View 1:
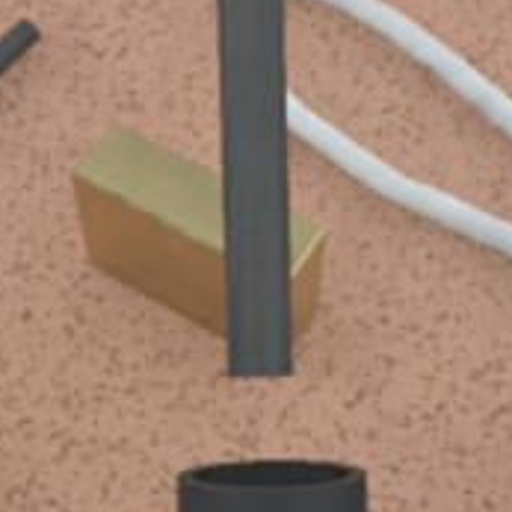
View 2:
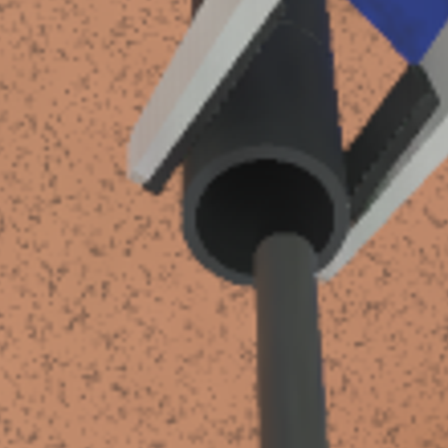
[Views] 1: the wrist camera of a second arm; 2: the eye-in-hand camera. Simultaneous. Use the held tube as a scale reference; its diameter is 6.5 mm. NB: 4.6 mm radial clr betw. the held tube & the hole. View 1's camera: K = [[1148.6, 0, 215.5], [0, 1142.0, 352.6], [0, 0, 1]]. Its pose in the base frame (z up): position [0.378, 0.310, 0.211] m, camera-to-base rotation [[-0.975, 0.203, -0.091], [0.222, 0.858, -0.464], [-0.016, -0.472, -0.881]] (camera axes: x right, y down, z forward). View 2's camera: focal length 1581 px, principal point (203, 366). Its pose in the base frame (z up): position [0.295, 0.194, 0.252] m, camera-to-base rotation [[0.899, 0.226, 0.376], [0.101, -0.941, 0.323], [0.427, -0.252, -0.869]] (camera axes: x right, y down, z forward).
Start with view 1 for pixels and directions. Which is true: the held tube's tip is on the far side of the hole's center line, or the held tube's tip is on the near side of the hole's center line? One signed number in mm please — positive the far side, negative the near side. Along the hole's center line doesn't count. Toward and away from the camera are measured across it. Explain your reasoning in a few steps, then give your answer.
View 1: leading end at (260, 375), hole at (271, 473)
View 2: leading end at (284, 258), hole at (265, 219)
Let g be the gap along the axis, d the offset away from view 1's camera, and s the offset to the right in view 1
s ≈ -0.8 mm
In view 1 it looks 9.6 mm out along the axis: 0.99 g + 0.16 d = 9.6
In view 2 it looks 4.2 mm out along the axis: 0.54 g + 0.69 d - 0.49 s = 4.2
Solving: g = 10.1 mm, d = -2.4 mm
=> -2.4
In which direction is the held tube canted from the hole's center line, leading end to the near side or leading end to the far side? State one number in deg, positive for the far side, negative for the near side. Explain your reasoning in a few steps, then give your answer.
Leading end at (260, 375)
30 mm back along its center line: (252, 66)
If it were straight, that would be at (253, 66)
The difference has a component of 0.0 px to the near side
At about 1.98 px/mm, that's 0.0 / 1.98 = 0.0 mm
Its tail end leans asin(0.0 / 30) = 0° that way
=> 0
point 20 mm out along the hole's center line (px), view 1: (266, 274)
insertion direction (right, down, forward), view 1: [0.03, 1.00, 0.06]
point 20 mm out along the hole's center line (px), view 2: (267, 324)
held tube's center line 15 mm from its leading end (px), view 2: (288, 343)
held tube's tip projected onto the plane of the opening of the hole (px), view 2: (282, 208)
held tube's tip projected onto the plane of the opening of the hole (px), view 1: (263, 477)
